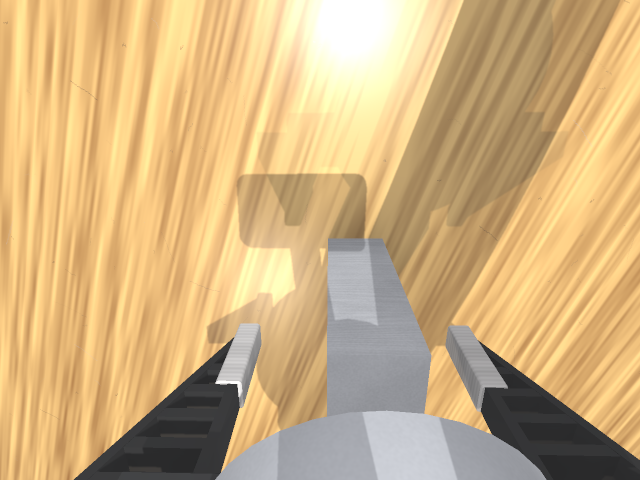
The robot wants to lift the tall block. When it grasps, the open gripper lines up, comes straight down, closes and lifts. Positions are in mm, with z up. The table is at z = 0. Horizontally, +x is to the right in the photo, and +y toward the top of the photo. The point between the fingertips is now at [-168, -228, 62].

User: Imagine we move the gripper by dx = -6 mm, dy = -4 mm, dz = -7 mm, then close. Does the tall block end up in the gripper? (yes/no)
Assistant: yes

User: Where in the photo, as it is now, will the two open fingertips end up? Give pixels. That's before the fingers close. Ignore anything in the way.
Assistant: [251, 332] and [426, 334]

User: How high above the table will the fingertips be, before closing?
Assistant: 55 mm

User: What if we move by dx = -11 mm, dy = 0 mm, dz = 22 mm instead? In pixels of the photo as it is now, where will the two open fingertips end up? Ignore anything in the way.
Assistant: [217, 371] and [432, 373]

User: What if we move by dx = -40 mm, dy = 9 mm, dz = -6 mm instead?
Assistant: [165, 306] and [344, 307]

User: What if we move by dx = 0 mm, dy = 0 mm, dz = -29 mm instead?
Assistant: [272, 298] and [427, 299]

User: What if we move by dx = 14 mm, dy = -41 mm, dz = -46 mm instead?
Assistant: [304, 347] and [436, 349]
